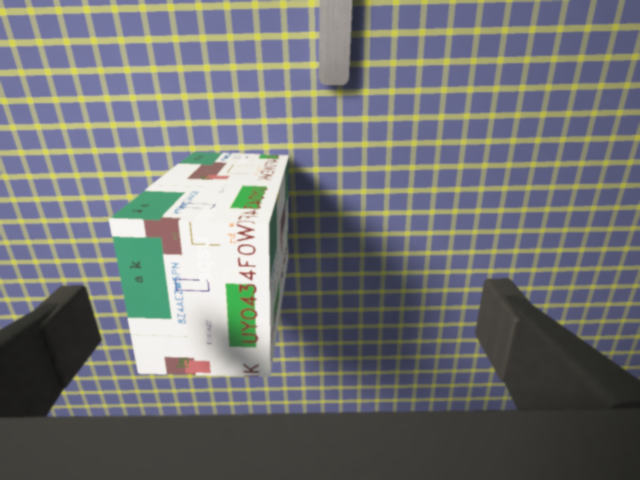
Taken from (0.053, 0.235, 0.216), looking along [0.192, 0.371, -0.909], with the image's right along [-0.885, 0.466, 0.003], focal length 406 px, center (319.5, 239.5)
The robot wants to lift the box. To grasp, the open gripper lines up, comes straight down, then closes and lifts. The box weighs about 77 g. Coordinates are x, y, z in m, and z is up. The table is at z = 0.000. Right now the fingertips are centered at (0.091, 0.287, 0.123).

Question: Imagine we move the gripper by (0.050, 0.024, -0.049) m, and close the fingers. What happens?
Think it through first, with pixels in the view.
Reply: Open fingertips: (99, 334) and (343, 330)
Their height above the table: 0.074 m
Way in: clear.
The fingers overlap it by 0.022 m from their tips.
Width at the pads: 0.050 m
Once gripped, the pads press on it head-on.
Weight: about 77 g
Center of mass: (225, 246), 0.029 m horizontally from the middle of where it's gripped
The pads can hold that.
Answer: It's held firmly, and lifts cleanly.

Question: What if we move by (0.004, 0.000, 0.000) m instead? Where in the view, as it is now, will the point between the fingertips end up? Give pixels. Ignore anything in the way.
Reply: (274, 315)

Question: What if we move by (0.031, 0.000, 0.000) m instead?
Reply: (192, 353)
